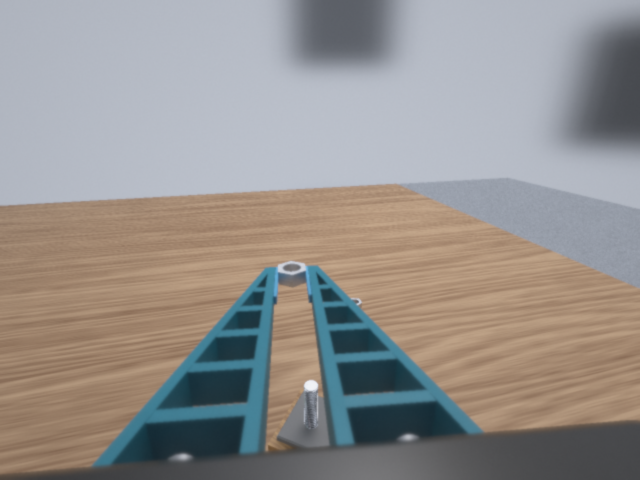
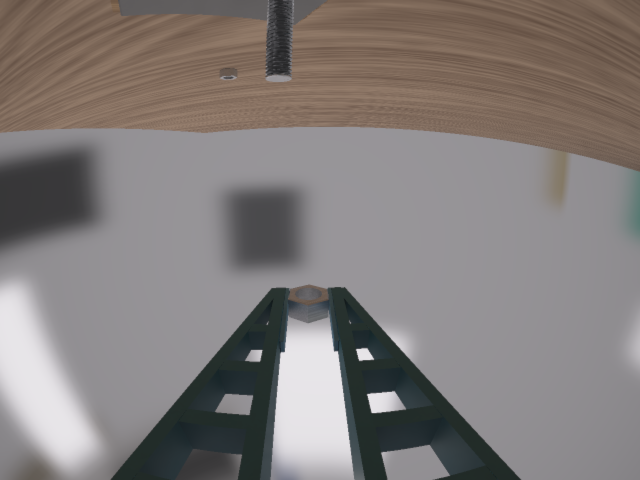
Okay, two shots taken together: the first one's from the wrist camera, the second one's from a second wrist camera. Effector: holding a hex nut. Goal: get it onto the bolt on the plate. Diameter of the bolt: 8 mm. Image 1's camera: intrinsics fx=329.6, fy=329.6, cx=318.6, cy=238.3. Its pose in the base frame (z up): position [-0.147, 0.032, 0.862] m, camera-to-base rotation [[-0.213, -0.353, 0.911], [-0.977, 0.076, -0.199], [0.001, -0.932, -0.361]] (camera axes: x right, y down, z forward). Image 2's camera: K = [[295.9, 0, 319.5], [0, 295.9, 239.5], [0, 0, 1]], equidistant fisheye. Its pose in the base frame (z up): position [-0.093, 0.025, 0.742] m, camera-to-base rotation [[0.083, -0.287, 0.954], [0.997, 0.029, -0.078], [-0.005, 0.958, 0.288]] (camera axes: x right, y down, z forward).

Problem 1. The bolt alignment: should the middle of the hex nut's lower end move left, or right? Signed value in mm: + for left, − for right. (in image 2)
+8.5

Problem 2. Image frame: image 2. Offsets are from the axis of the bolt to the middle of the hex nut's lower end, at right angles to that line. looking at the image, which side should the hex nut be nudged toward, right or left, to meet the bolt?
left

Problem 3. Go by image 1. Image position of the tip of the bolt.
[311, 385]

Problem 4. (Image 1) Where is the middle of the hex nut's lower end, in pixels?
[292, 280]

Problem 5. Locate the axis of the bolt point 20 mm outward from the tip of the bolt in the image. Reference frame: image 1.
[310, 356]

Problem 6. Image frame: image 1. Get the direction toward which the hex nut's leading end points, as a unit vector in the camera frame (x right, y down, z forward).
[0.00, 0.93, 0.36]

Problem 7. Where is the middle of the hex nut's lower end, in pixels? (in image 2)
[308, 293]

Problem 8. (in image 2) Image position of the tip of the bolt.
[278, 79]

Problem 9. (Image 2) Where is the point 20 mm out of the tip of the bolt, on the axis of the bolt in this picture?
[278, 145]

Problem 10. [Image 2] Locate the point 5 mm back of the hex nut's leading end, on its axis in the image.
[308, 306]

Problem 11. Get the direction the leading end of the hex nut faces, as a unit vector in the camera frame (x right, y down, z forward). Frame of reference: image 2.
[0.01, -0.96, -0.29]

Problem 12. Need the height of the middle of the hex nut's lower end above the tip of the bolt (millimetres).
66.5 mm

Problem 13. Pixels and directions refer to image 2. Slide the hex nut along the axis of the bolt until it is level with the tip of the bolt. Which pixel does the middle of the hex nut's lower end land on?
[308, 78]

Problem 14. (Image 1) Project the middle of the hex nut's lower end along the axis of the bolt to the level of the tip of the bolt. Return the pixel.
[295, 387]
